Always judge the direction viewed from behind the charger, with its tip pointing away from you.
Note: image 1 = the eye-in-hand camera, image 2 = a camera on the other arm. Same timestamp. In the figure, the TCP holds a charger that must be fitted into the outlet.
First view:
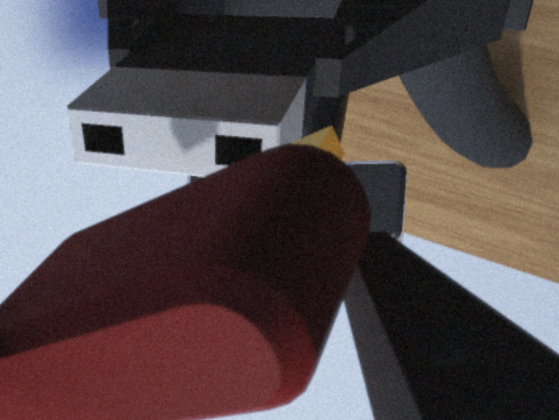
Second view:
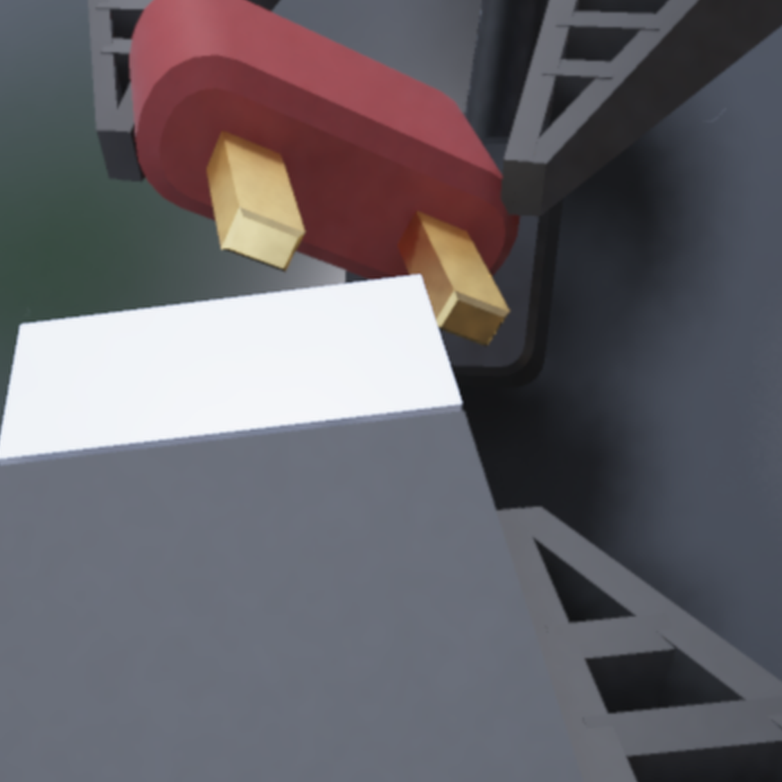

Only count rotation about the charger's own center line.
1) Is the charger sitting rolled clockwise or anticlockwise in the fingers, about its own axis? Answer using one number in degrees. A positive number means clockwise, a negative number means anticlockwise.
-28
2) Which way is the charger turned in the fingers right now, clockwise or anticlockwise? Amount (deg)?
28 degrees anticlockwise
